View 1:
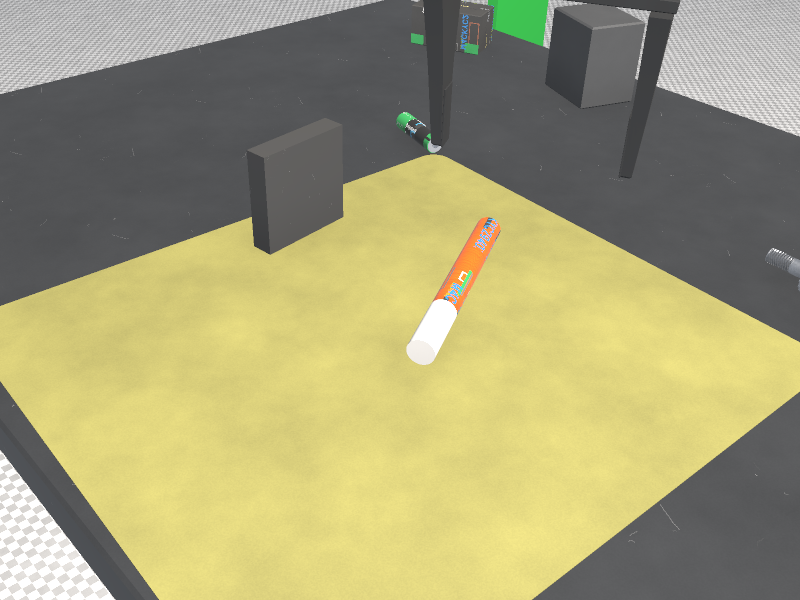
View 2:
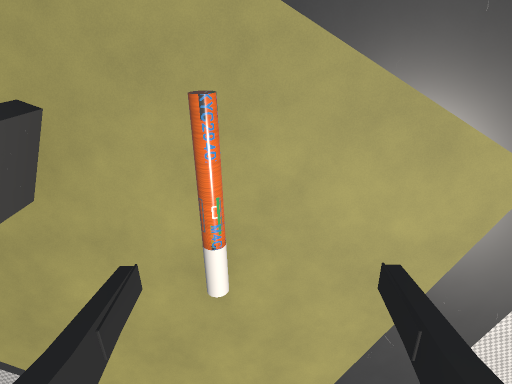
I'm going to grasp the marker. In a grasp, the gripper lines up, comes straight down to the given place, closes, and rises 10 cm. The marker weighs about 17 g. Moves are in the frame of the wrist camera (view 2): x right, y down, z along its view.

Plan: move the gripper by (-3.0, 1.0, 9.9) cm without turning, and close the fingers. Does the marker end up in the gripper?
Yes

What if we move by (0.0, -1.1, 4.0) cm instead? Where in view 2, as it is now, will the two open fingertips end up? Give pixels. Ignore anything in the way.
(167, 236) and (350, 234)

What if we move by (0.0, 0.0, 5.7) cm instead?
(175, 251) and (341, 249)

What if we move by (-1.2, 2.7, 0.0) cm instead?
(111, 343) and (349, 343)
